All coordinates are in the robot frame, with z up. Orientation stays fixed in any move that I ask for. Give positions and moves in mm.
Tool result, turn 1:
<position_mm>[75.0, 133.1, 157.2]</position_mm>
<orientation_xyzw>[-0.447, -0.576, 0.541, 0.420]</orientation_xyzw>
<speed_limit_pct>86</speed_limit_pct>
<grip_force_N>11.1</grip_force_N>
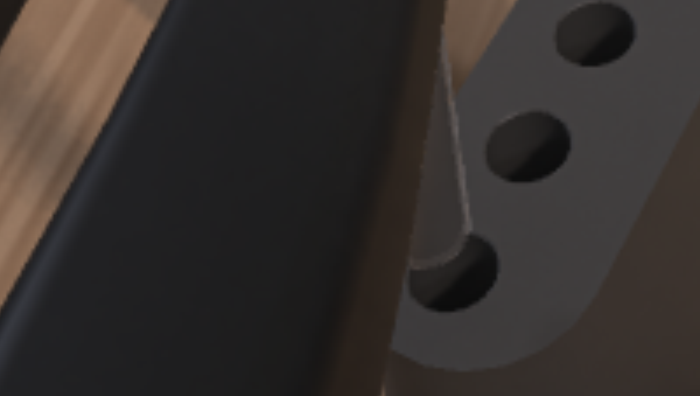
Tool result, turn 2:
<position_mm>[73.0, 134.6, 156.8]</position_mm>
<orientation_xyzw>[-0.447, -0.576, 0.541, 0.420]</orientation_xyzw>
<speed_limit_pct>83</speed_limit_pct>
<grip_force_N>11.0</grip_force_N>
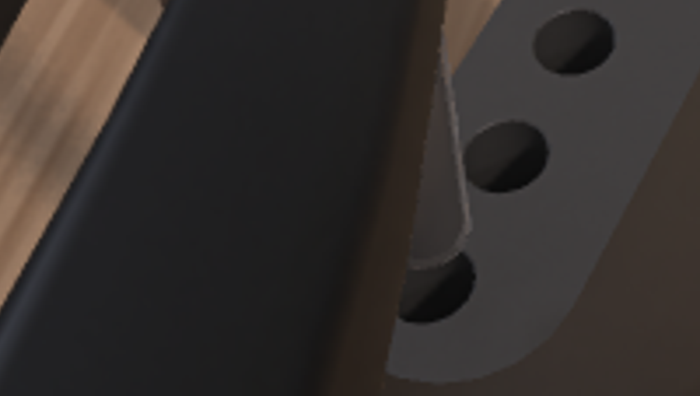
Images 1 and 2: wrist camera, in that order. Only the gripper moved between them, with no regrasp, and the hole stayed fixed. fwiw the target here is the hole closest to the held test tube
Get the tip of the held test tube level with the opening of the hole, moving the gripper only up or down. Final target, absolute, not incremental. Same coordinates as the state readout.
[73.0, 134.6, 149.1]

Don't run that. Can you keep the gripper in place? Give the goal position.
[73.0, 134.6, 156.8]
